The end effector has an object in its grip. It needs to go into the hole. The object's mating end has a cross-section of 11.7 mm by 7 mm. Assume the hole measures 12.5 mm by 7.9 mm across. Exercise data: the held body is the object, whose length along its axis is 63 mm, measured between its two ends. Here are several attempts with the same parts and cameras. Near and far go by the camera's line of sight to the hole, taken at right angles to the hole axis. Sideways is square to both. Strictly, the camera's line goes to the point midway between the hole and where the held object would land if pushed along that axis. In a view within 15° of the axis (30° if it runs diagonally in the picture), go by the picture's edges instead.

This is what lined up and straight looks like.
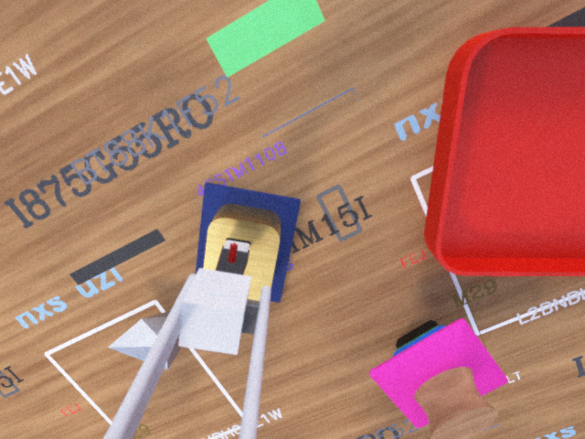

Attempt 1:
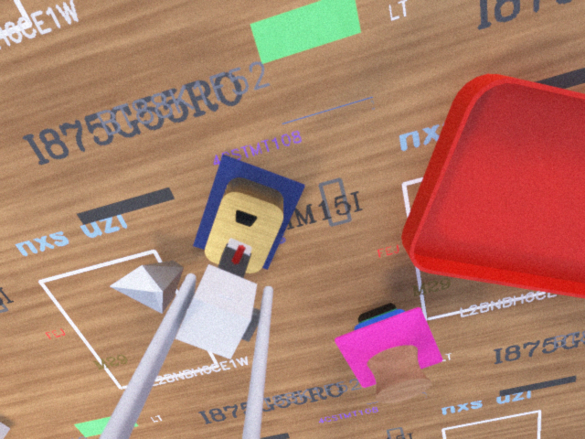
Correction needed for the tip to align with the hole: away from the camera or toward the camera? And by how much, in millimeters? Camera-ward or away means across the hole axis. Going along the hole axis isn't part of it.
Toward, 1.8 mm
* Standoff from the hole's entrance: 27.7 mm

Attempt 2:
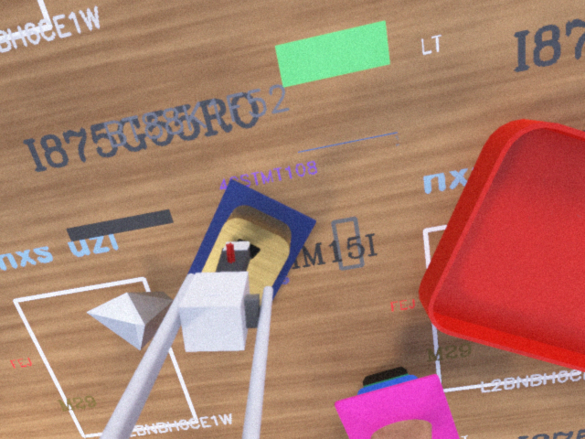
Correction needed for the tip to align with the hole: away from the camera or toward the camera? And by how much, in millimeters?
Away, 0.3 mm
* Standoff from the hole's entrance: 2.1 mm

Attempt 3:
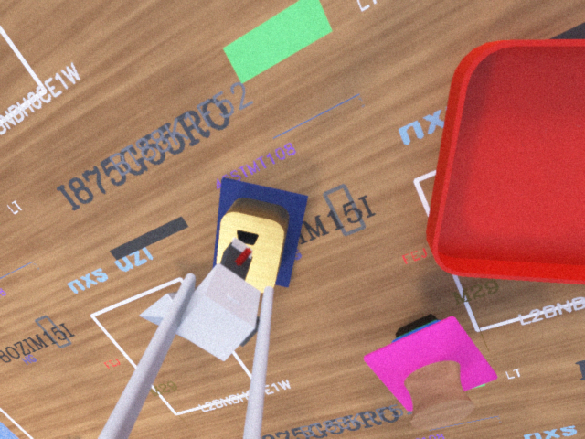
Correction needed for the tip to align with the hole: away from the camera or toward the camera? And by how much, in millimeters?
Away, 6.4 mm
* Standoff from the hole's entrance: 22.0 mm

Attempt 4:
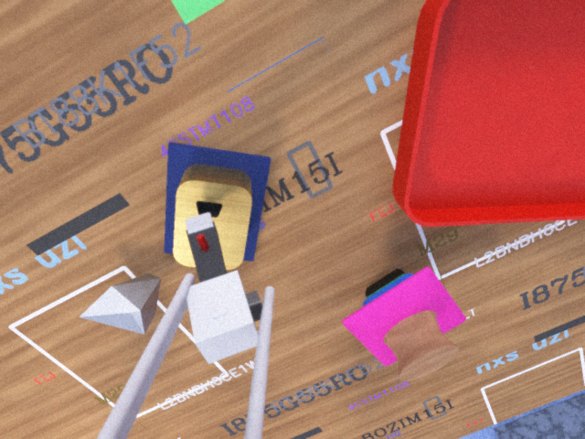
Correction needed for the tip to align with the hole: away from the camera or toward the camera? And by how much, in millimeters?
Toward, 2.1 mm
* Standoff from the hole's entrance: 8.6 mm

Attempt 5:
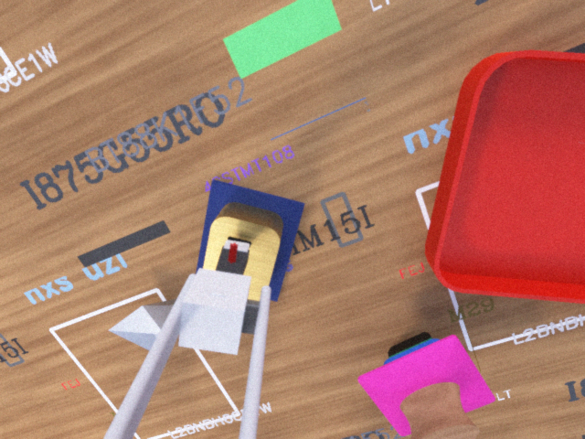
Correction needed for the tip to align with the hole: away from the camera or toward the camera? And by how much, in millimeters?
Away, 1.5 mm
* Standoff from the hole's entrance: 5.2 mm

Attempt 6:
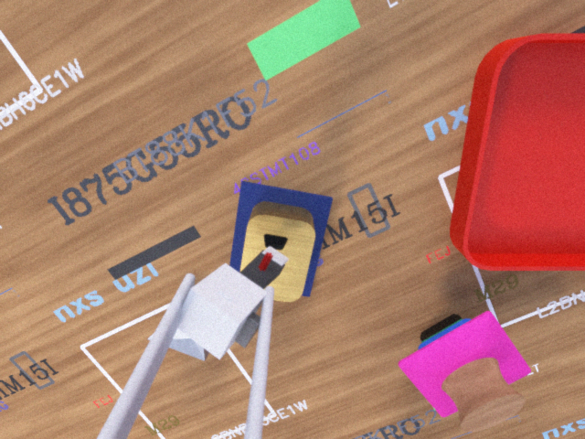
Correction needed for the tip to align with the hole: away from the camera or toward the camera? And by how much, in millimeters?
Toward, 2.4 mm
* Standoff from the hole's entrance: 12.1 mm

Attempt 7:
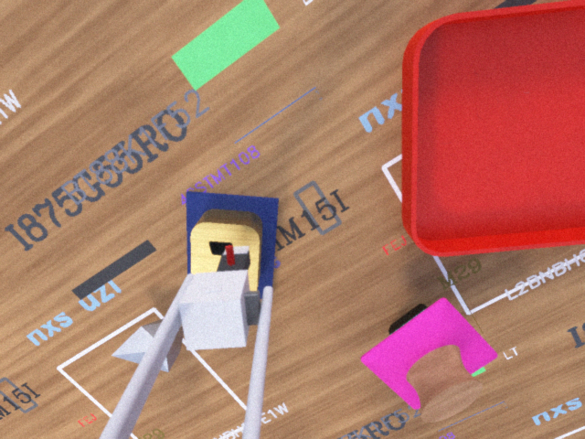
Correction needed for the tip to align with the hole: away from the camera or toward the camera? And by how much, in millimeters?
Away, 6.2 mm
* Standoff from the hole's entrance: 9.9 mm
